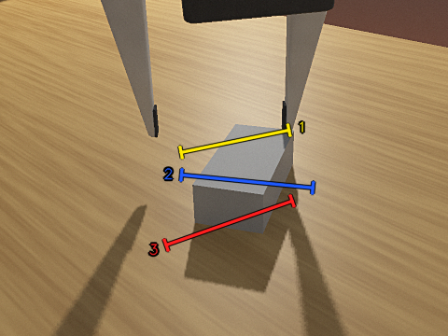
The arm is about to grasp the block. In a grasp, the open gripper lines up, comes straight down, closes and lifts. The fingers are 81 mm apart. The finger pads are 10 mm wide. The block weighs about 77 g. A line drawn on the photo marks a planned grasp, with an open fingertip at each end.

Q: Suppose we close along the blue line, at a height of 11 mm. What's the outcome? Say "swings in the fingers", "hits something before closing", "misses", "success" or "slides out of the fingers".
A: success
